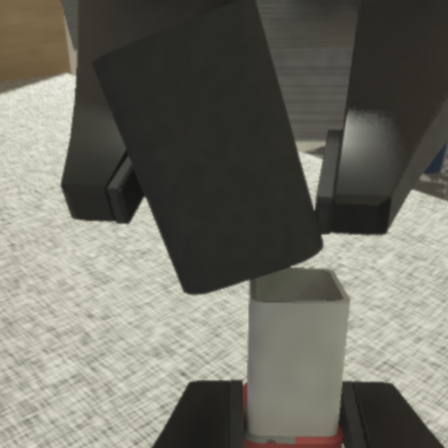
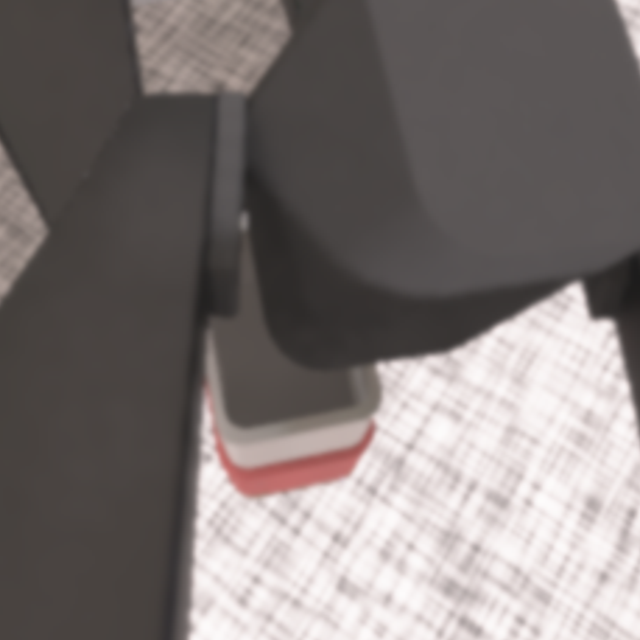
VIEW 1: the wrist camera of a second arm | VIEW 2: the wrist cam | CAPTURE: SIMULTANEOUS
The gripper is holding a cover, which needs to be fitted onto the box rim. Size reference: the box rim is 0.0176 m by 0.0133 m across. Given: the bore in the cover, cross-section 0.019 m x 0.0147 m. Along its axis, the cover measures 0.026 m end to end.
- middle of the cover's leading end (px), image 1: (251, 254)
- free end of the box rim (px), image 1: (295, 283)
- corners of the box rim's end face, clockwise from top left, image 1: (249, 266), (332, 268), (353, 304), (251, 302)
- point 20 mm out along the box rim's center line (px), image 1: (304, 136)
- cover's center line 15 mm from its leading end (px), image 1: (213, 140)
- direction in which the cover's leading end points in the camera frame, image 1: [0.32, 0.87, 0.38]
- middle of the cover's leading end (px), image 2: (352, 220)
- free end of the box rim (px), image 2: (282, 318)
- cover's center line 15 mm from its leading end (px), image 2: (436, 143)
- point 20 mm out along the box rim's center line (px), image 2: (282, 255)
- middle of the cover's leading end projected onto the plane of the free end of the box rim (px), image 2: (348, 238)
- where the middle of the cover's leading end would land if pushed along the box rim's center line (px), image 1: (250, 294)
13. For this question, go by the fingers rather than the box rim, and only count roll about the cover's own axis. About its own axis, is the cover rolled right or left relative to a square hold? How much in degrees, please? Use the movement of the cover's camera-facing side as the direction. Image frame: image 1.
right, 12.3 degrees
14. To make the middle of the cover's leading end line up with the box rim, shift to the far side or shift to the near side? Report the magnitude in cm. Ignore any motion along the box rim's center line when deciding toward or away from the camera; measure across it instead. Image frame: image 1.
far side, 0.6 cm
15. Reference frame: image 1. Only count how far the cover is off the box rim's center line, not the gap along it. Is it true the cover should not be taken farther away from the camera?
No
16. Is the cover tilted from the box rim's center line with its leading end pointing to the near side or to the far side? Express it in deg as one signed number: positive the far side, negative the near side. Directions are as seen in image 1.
2.6
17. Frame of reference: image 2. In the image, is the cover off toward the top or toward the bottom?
Top
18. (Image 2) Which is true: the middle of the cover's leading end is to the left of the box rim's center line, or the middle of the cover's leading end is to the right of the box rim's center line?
right
